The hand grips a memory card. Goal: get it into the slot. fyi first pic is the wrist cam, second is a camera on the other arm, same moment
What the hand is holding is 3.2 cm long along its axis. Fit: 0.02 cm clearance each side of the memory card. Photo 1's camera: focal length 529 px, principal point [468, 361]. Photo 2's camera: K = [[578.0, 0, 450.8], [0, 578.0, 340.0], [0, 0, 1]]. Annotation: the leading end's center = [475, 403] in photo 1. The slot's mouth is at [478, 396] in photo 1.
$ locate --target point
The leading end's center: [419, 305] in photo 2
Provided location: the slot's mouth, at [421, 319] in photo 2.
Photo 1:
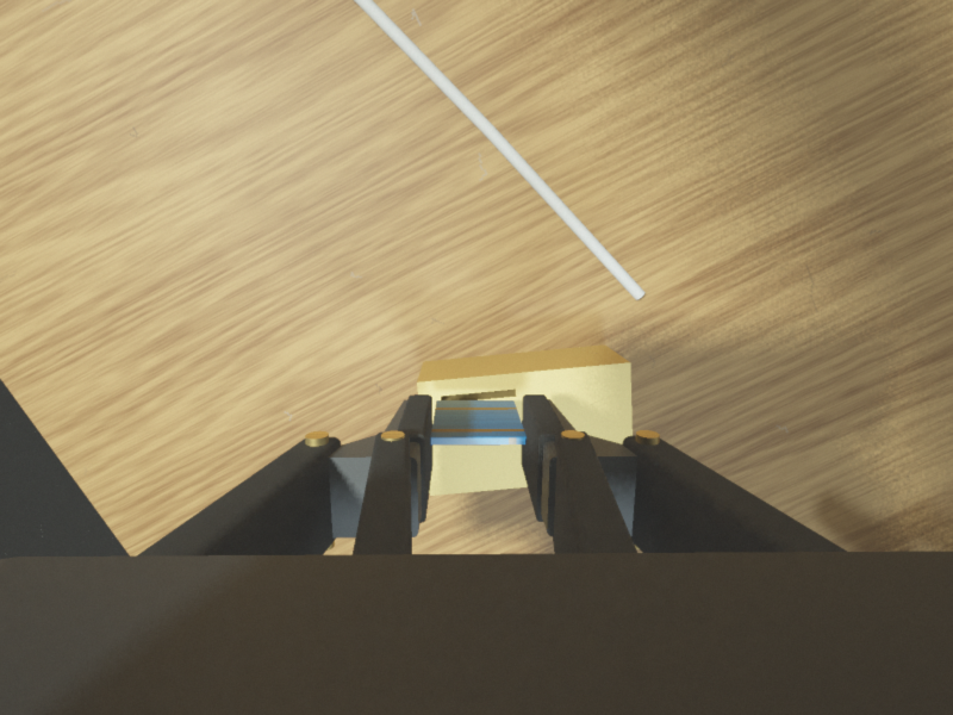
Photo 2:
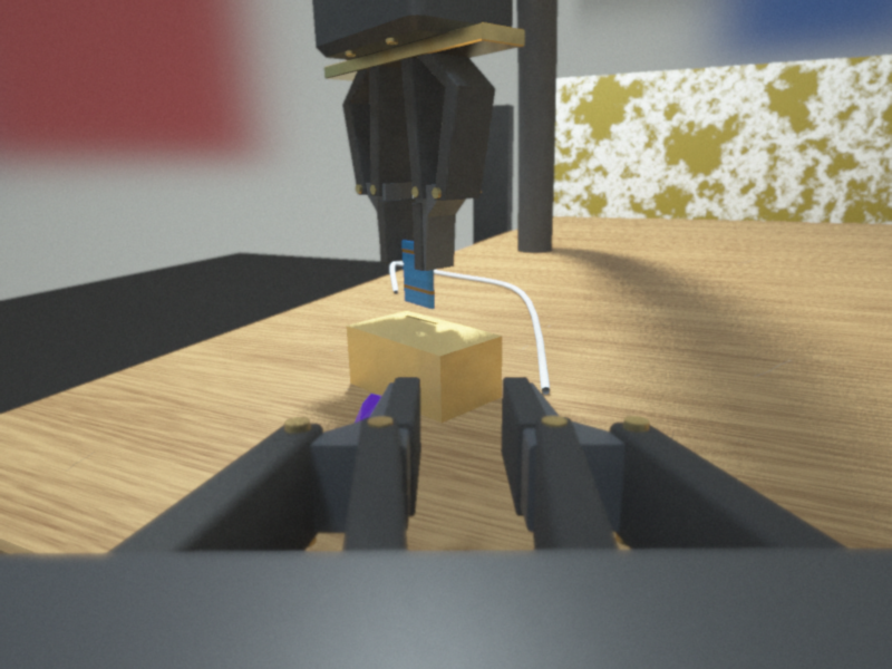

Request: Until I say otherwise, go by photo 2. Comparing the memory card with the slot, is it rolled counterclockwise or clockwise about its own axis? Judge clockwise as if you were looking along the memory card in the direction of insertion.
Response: Clockwise
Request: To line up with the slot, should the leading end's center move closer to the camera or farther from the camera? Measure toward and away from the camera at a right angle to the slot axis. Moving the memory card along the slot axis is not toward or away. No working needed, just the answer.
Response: Closer
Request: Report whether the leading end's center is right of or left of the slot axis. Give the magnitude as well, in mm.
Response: 0.9 mm left
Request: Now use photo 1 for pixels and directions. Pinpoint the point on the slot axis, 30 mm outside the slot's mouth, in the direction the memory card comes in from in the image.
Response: [481, 427]
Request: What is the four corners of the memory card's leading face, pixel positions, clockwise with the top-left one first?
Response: [436, 400], [513, 400], [513, 406], [436, 406]
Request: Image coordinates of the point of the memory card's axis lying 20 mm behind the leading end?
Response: [477, 425]
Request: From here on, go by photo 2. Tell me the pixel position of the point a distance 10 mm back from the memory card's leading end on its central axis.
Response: [418, 286]
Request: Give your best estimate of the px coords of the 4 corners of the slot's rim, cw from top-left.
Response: [404, 315], [407, 315], [439, 323], [435, 324]
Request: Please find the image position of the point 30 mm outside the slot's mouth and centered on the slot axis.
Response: [419, 261]
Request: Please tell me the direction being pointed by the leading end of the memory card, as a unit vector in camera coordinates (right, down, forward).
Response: [0.02, 0.95, 0.30]
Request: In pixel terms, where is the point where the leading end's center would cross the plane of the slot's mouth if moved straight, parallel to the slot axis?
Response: [419, 319]
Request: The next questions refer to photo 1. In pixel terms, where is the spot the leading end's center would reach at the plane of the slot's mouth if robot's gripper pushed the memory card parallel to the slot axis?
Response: [474, 396]
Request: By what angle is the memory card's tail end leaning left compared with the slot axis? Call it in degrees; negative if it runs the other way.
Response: 0
